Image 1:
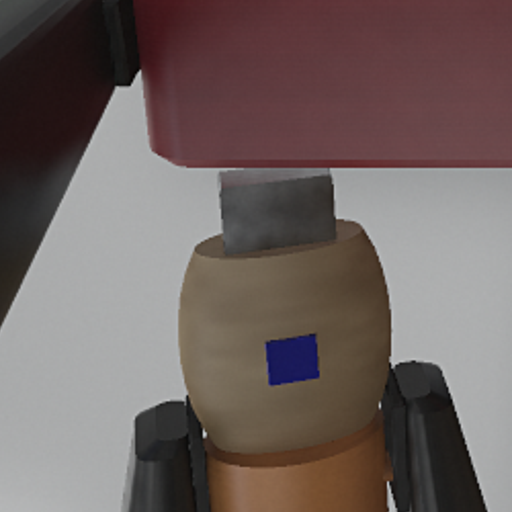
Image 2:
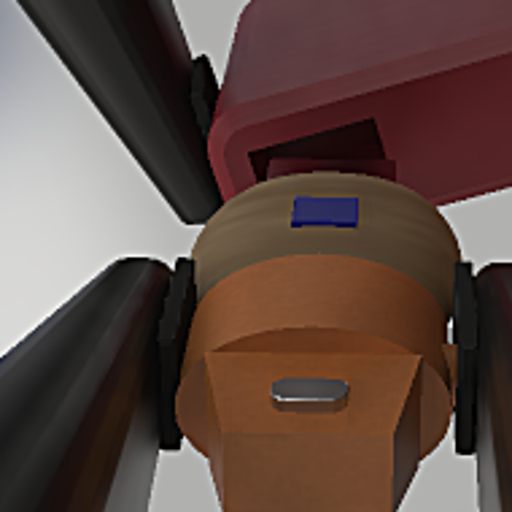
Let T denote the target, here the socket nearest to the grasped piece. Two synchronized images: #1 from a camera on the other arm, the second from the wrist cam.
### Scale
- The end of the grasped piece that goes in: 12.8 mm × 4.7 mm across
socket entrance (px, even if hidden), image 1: (257, 146)
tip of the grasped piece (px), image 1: (274, 173)
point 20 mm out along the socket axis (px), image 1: (270, 299)
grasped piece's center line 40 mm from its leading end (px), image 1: (297, 462)
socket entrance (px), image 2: (318, 159)
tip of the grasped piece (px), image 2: (333, 180)
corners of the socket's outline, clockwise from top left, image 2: (246, 152), (374, 117), (389, 166), (263, 201)
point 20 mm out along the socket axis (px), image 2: (310, 236)
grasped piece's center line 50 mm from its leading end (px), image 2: (313, 415)
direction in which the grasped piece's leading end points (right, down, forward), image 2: [0.01, -0.44, 0.90]
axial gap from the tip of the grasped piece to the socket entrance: 3.9 mm
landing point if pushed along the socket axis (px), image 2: (334, 166)
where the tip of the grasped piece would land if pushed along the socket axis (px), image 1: (271, 142)
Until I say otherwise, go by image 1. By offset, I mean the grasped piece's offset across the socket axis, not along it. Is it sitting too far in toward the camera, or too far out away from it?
Too far out away from it
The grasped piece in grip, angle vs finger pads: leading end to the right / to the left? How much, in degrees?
0°
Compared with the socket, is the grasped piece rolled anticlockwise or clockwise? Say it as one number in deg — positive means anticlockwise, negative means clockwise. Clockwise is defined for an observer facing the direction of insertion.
-17
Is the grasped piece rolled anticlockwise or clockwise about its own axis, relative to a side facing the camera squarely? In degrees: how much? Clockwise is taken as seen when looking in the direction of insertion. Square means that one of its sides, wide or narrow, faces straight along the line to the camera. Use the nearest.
clockwise, 4°
